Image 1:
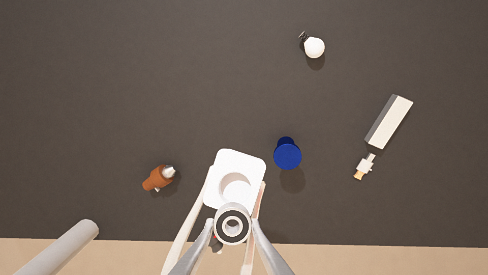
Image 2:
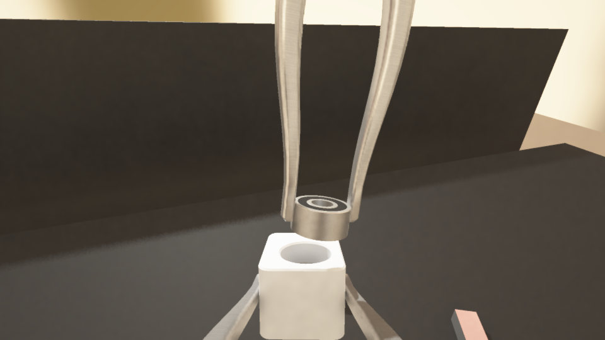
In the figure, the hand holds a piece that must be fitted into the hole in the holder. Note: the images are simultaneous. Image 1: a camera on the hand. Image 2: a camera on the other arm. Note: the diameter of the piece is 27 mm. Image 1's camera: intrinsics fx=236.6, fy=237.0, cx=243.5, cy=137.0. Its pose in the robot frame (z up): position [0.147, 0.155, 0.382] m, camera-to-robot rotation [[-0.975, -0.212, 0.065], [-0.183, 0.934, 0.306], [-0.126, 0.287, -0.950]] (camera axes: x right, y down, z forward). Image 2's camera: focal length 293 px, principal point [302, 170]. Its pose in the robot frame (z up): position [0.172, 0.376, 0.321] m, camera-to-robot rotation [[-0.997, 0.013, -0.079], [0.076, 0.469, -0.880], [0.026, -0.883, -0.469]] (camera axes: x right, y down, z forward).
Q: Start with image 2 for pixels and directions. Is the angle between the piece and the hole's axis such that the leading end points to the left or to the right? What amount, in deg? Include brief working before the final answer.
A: Leading end at [319, 229]
10 mm back along its center line: [321, 208]
If it were straight, that would be at [319, 208]
The difference has a component of 2.4 px to the right
At about 2.16 px/mm, that's 2.4 / 2.16 = 1.1 mm
Its back end leans asin(1.1 / 10) = 6° that way, so its leading end points to the left
So: 6 degrees left
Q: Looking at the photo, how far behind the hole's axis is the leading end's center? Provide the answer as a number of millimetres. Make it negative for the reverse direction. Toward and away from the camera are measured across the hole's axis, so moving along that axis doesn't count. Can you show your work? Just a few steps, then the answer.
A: Leading end at [319, 229], hole at [305, 251]
Gap along the axis ≈ 19.1 mm
Pushed straight in, it lands at [318, 267]
Its miss has a component of 15.9 px toward the viewer
Scale that way ≈ 0.86 px/mm
Offset = 15.9 / 0.86 = 18.5 mm
So: -18.5
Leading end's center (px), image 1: [232, 219]
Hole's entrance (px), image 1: [234, 189]
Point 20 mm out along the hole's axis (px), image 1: [232, 193]
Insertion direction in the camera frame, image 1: [0.05, 0.05, 1.00]
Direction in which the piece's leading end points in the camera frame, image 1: [-0.04, -0.01, 1.00]
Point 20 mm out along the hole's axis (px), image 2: [305, 215]
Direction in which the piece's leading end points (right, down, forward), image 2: [-0.11, 0.98, 0.17]
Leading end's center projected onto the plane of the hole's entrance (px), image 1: [234, 213]
